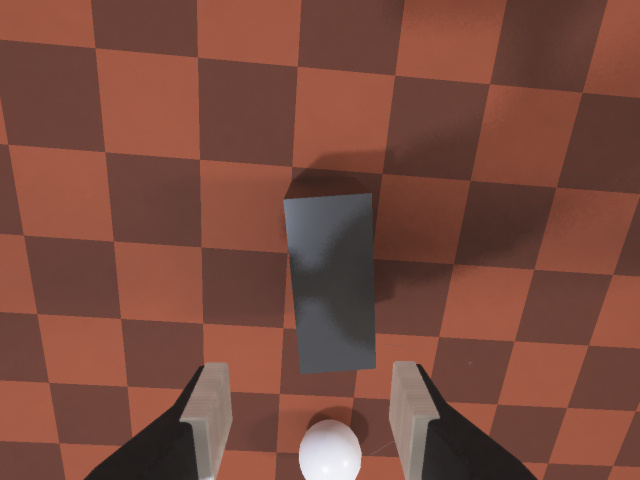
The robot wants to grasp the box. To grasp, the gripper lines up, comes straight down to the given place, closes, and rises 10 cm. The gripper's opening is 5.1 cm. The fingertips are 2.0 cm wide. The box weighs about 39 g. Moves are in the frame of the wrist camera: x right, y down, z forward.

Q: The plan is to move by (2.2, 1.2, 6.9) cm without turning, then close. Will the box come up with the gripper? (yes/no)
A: no
